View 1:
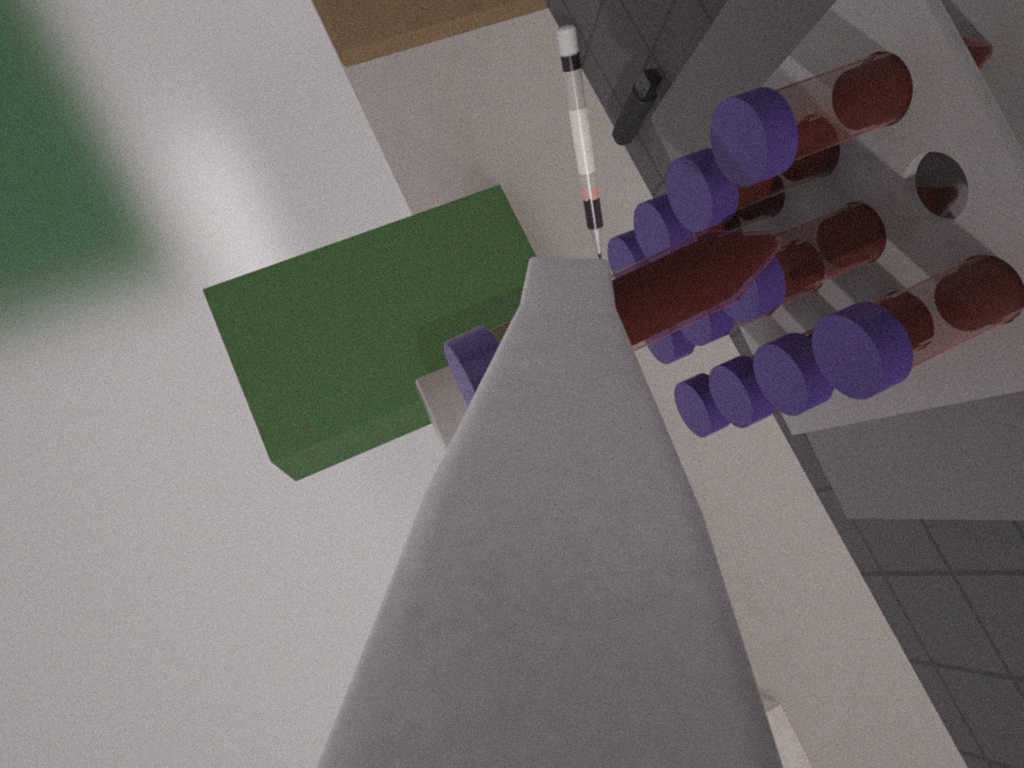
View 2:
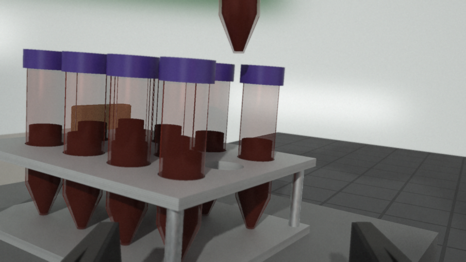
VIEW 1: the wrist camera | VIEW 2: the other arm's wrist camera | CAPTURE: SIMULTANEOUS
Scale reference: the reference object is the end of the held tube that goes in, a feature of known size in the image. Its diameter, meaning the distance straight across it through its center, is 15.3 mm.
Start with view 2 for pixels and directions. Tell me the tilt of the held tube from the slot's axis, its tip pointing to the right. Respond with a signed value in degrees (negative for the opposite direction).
3.3

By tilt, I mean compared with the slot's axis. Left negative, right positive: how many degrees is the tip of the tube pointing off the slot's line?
3.3°

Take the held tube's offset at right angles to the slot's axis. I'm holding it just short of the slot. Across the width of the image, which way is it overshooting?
To the right.

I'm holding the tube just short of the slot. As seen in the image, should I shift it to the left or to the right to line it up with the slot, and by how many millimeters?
To the left, 3.0 mm

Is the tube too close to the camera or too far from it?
Too far

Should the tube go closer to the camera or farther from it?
Closer
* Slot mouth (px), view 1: [934, 188]
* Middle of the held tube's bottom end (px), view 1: [775, 240]
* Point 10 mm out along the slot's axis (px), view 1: [898, 203]
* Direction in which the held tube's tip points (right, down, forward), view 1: [0.88, -0.43, 0.19]
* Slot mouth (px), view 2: [222, 165]
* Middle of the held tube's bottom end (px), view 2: [238, 53]
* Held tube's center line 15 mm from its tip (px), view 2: [239, 12]
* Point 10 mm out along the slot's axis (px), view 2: [224, 139]
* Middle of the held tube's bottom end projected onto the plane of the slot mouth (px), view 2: [230, 165]
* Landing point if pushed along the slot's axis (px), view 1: [935, 174]

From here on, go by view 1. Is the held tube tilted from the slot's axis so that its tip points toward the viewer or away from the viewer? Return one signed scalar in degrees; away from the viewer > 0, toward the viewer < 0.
-1.9

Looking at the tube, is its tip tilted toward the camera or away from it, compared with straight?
toward
